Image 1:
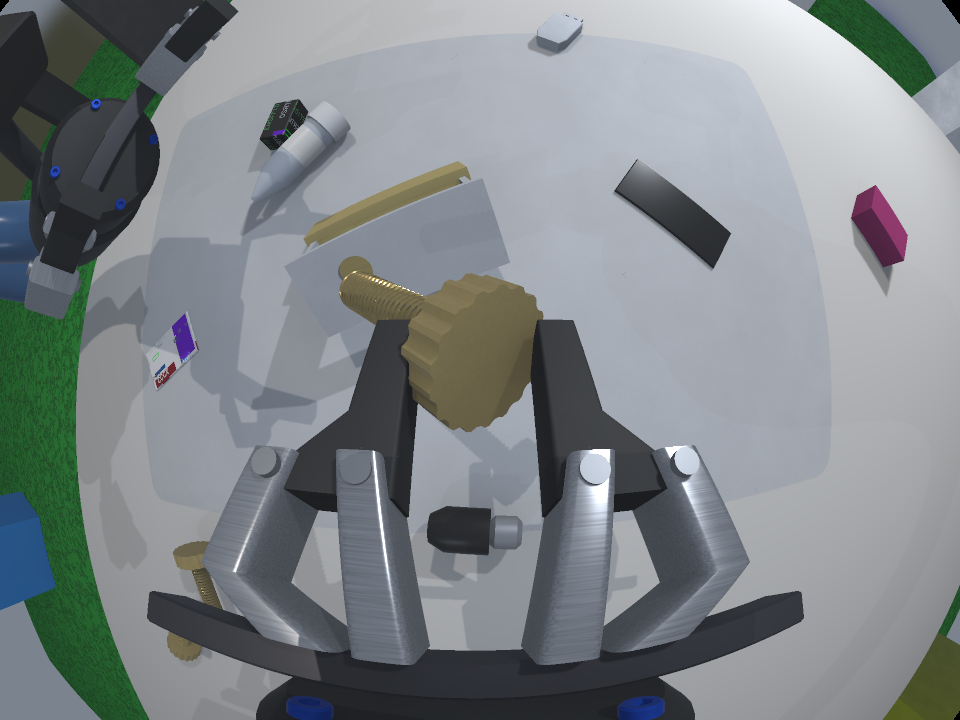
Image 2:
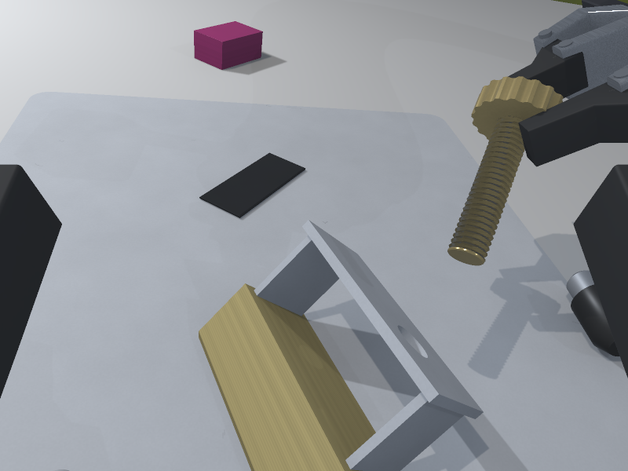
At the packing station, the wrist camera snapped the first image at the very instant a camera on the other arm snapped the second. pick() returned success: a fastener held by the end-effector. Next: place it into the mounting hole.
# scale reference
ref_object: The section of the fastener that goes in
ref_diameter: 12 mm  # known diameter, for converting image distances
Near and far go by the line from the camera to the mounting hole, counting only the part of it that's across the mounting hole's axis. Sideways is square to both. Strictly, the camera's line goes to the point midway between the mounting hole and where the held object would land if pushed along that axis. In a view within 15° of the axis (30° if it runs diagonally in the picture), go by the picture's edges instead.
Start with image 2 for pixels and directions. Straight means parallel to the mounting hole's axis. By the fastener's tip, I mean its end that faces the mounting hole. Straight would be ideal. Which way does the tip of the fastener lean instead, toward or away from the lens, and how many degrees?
Toward the lens, 20°
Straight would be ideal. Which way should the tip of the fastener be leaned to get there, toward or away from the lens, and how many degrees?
Away from the lens, 20°
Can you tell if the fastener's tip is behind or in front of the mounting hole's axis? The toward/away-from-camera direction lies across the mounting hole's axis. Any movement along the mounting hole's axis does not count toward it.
in front
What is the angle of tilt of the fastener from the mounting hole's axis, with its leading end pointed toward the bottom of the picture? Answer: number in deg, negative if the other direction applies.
25
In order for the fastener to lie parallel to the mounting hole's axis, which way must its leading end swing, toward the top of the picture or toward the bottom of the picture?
up
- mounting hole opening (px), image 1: (355, 272)
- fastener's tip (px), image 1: (356, 289)
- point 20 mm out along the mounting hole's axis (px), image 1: (349, 295)
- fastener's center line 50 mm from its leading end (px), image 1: (465, 346)
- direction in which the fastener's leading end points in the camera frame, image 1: [-0.66, -0.38, 0.64]
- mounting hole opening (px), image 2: (412, 341)
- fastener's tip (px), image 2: (465, 257)
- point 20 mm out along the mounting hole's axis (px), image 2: (459, 298)
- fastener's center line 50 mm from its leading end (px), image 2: (514, 124)
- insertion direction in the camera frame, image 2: [-0.69, 0.70, 0.17]
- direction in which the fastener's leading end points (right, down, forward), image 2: [-0.40, 0.88, -0.26]
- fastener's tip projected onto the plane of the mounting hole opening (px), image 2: (395, 323)
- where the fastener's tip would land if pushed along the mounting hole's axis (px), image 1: (364, 255)
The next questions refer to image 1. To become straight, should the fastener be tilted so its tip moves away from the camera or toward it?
It should be tilted so its tip moves toward the camera.
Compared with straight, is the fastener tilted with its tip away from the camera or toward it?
It's tilted with its tip away from the camera.
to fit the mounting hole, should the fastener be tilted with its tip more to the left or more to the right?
right
